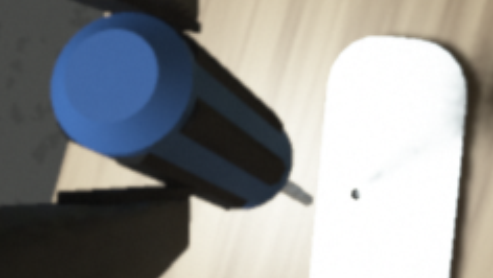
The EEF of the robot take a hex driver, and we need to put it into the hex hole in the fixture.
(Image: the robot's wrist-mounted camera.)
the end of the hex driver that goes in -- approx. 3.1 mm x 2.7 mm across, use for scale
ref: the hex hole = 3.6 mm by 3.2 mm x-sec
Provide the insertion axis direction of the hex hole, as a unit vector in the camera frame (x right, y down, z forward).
[0.24, -0.03, 0.97]
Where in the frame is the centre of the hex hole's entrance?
[355, 194]
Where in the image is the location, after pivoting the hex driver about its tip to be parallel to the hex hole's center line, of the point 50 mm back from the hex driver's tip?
[198, 235]
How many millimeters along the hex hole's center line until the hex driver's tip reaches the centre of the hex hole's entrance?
17.6 mm
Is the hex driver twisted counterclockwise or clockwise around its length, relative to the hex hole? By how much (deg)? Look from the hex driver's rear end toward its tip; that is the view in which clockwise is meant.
Unclear from this view: somewhere between 21° clockwise and 18° counterclockwise. A closer look or another angle would help.
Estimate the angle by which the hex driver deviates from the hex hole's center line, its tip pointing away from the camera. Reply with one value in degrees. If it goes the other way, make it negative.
13
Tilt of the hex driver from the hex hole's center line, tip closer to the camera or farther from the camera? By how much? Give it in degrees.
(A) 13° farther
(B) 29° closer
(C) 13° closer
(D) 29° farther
A
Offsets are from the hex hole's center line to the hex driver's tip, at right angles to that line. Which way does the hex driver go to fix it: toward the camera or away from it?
Toward the camera, 4.6 mm.
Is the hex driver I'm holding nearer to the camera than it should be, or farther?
It's farther than it should be.
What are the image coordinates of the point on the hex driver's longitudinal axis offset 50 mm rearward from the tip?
[243, 159]
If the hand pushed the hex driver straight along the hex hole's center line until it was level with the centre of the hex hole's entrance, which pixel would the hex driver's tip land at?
[335, 191]
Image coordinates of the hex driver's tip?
[307, 200]
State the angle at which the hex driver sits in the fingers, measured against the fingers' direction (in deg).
10°
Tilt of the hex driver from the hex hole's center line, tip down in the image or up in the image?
Down
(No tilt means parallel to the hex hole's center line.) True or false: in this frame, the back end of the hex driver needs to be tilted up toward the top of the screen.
False
